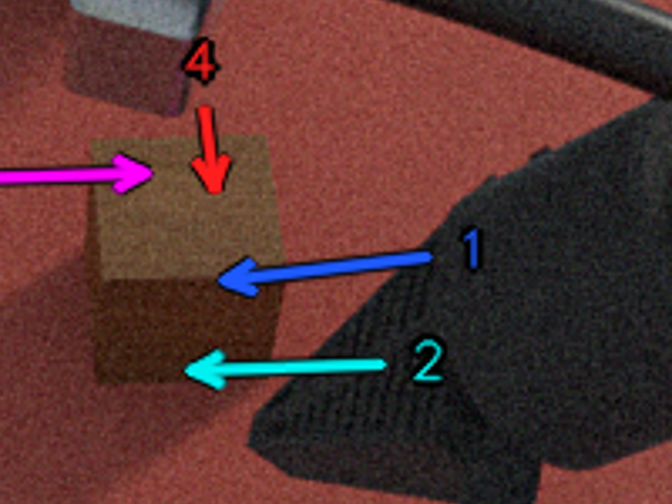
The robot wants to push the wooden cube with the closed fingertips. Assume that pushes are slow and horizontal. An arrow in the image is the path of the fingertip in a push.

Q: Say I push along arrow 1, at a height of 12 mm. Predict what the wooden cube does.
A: It slides along with almost no turn.
